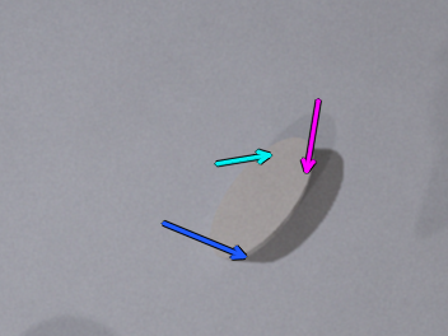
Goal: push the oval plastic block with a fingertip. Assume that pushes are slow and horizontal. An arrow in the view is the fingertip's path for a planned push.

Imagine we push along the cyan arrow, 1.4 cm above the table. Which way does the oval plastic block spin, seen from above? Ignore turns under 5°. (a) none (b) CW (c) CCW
b

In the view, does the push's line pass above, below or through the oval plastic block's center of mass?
Above it

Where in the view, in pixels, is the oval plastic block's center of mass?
(263, 199)
